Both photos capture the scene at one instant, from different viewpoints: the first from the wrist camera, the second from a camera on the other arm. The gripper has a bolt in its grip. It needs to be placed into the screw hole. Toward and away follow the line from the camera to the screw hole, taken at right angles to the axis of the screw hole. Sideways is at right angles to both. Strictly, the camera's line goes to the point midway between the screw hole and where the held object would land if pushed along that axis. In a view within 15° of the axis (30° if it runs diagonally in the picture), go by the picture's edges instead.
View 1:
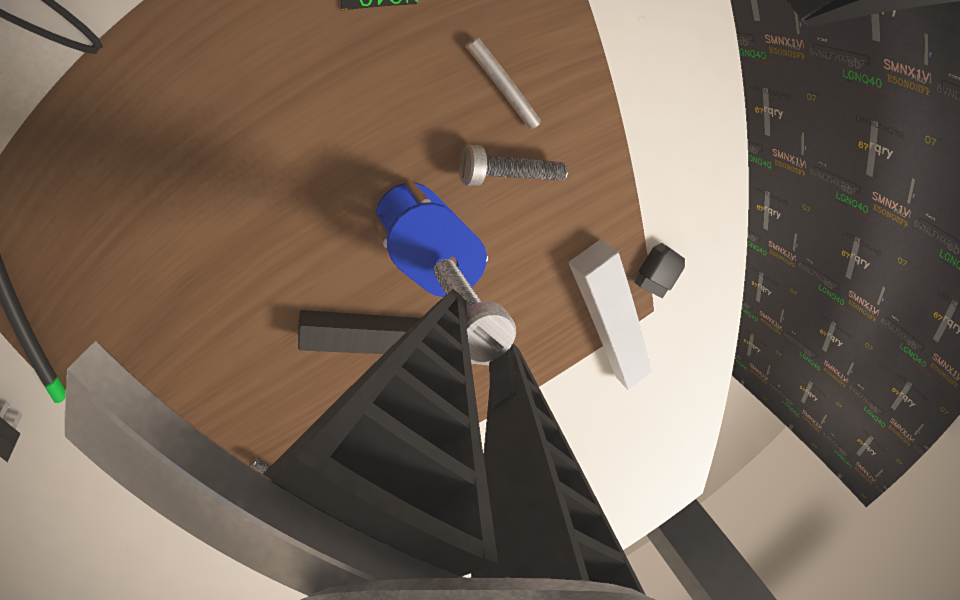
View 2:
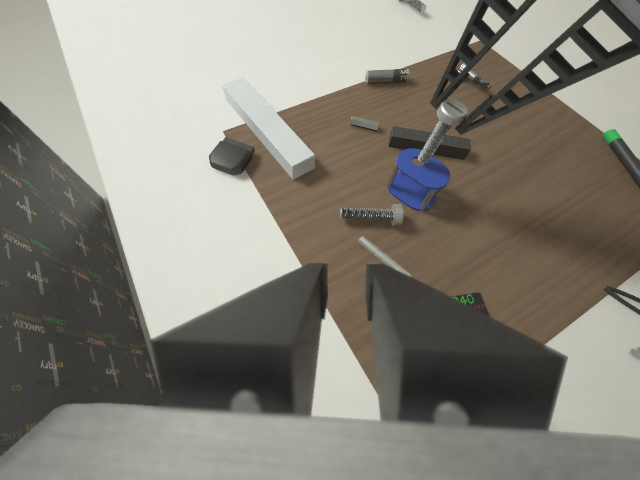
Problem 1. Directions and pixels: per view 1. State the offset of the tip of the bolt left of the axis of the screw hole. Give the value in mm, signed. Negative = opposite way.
1.0
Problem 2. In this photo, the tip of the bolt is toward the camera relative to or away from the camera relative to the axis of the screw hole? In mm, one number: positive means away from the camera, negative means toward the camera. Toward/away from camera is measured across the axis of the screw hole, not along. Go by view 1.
-2.7
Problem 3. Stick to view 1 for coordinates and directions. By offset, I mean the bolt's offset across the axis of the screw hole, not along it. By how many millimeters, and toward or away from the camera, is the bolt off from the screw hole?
2.7 mm toward the camera.
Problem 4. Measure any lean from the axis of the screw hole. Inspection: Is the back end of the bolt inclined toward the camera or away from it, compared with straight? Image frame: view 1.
The back end is inclined 4° toward the camera.
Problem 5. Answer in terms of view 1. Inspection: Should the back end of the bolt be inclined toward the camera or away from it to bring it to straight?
The back end should be inclined 4° away from the camera.
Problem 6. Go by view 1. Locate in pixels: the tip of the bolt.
x=444, y=269
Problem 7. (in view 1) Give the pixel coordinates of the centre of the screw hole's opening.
x=446, y=267
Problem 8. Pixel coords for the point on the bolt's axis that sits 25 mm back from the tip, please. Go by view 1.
x=462, y=296
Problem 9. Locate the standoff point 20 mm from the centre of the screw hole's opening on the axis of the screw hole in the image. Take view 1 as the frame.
x=461, y=289
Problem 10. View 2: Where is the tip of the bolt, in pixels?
x=423, y=158
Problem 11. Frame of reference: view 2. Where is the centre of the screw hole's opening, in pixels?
x=418, y=161
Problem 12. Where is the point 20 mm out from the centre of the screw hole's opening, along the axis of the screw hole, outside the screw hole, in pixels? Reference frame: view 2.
x=426, y=144
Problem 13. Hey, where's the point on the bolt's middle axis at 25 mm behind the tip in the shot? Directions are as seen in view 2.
x=436, y=137
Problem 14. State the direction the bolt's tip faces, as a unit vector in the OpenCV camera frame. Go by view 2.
[-0.09, 0.41, 0.91]
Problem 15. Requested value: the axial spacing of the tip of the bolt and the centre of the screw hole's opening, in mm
4.8 mm
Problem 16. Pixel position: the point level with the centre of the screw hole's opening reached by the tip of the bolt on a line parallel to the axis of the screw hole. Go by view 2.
x=421, y=162
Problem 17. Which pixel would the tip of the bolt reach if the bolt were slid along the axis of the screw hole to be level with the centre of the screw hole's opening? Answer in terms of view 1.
x=441, y=264
